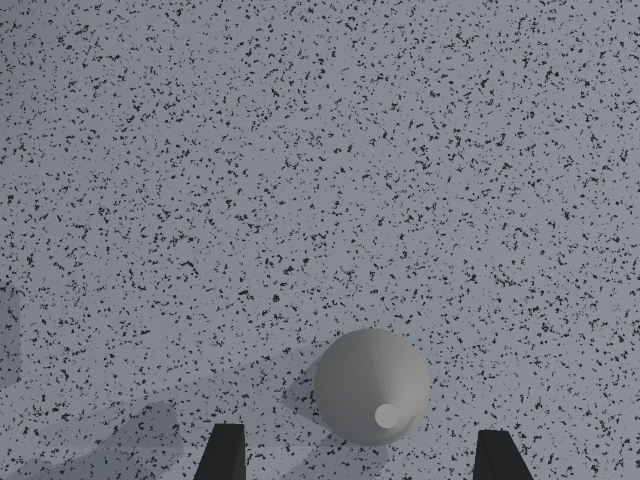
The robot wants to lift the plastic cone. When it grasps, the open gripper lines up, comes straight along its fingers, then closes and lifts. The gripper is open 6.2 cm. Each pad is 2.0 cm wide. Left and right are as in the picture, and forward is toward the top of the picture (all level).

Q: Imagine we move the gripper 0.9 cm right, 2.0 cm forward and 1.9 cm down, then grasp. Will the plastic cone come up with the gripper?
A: Yes

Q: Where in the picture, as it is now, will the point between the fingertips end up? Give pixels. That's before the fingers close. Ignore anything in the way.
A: (386, 374)

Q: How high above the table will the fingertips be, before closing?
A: 3.3 cm
